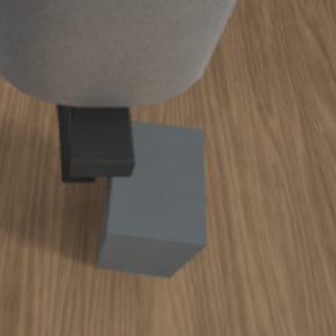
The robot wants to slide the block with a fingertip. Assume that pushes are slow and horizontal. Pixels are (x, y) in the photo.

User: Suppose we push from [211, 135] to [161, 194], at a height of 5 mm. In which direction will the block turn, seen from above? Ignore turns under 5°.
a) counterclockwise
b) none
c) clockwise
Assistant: b
